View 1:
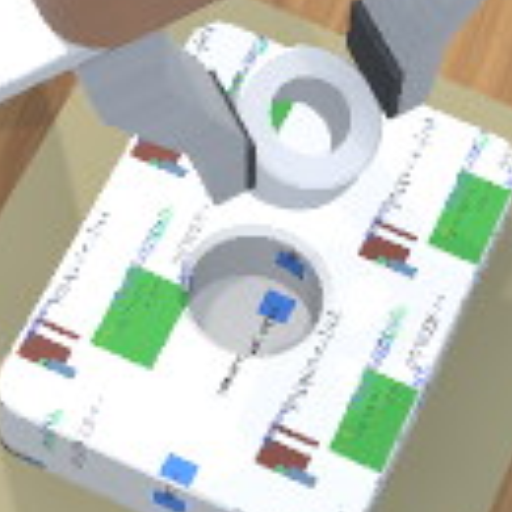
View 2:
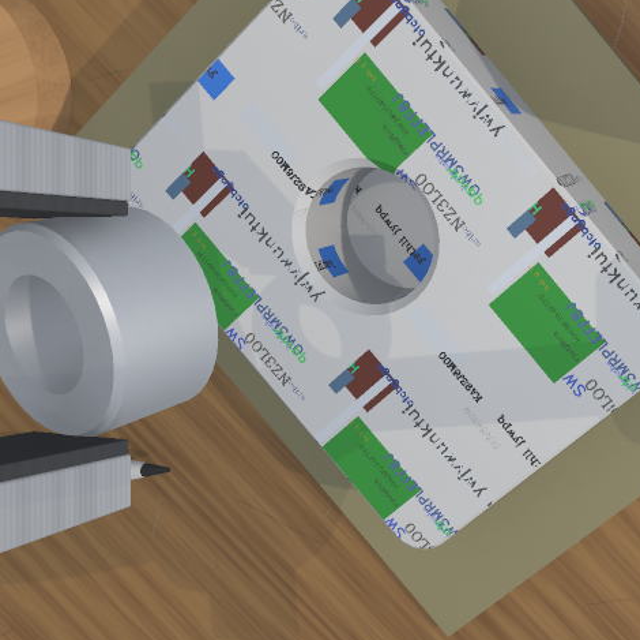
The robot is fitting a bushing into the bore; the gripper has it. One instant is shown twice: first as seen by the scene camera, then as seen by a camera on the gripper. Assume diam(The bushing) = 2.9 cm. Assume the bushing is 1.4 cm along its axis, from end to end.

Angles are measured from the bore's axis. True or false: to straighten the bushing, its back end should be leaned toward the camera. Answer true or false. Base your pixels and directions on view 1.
false
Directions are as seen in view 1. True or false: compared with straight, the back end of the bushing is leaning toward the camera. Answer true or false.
true
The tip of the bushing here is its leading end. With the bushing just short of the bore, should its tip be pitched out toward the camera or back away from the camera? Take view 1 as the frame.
Out toward the camera
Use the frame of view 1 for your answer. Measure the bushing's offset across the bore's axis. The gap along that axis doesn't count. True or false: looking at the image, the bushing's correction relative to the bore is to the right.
False
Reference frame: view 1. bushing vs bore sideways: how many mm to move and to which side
1 mm, left
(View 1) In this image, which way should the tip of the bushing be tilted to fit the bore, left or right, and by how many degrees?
Right, 11 degrees
